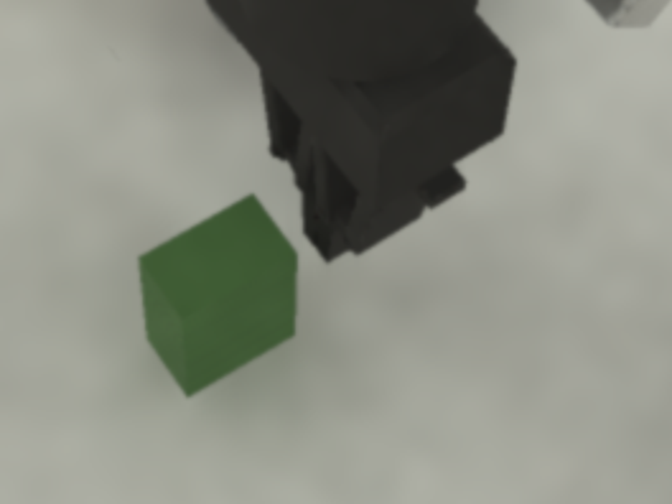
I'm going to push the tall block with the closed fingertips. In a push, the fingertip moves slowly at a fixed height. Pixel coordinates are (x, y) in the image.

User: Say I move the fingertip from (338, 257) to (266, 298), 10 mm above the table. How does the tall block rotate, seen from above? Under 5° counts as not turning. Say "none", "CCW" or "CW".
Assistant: none
